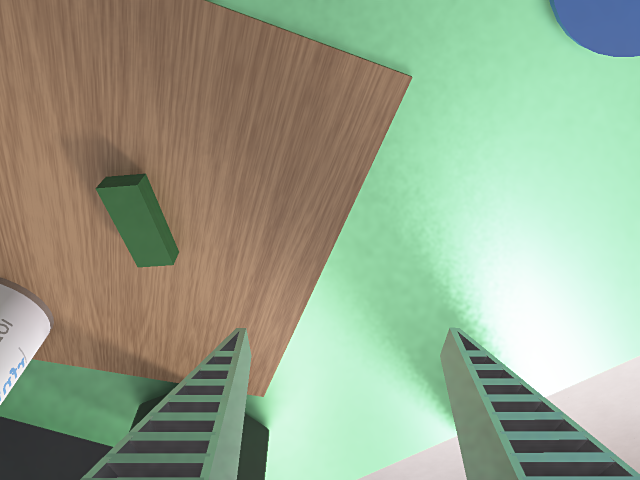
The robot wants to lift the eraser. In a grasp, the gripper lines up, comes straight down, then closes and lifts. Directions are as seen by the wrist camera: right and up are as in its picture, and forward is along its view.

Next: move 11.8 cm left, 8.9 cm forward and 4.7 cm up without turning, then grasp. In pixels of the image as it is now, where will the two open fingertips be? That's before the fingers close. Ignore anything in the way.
(77, 220) and (193, 220)

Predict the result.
It's held firmly, and lifts cleanly.

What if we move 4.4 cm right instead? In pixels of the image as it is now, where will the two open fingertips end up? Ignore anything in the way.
(374, 342) and (569, 342)

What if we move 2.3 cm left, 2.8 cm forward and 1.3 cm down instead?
(207, 354) and (367, 354)

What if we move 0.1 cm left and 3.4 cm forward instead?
(261, 321) and (416, 320)

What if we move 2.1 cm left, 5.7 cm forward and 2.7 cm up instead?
(229, 256) and (365, 256)

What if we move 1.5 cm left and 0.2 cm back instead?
(204, 344) and (403, 344)

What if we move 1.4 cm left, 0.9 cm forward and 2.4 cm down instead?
(216, 400) and (400, 400)

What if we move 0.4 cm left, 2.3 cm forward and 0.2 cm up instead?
(250, 322) and (416, 322)
